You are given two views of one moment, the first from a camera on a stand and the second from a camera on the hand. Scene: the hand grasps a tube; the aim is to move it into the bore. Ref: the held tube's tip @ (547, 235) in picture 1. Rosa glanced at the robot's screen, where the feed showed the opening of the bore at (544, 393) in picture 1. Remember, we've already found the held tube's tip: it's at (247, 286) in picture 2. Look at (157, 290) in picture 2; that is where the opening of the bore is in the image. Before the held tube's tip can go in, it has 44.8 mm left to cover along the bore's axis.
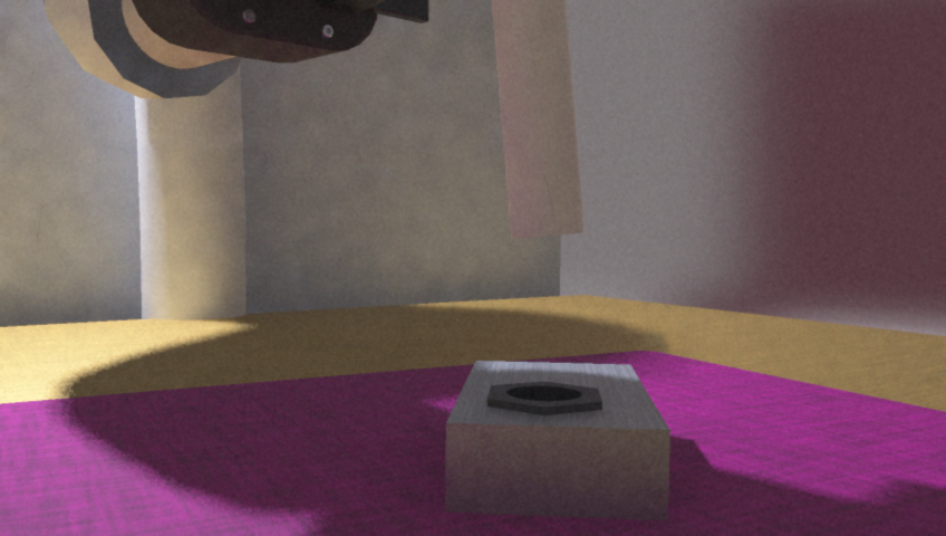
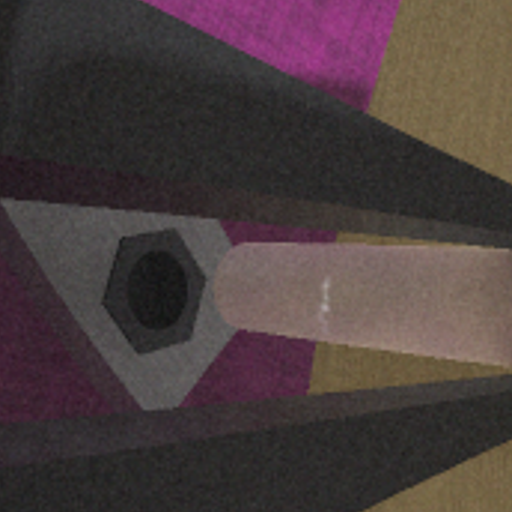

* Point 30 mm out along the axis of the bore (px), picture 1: (546, 287)
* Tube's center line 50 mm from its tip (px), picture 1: (533, 57)
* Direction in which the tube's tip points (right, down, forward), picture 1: [0.09, 1.00, 0.04]
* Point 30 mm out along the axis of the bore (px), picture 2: (215, 288)
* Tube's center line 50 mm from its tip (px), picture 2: (377, 296)
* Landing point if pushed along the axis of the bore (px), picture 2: (157, 289)
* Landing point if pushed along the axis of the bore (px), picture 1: (545, 392)

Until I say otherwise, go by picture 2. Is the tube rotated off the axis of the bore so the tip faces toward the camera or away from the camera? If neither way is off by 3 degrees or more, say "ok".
Away

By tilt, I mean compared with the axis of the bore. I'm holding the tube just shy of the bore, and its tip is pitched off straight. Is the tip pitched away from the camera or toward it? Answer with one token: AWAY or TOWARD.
AWAY
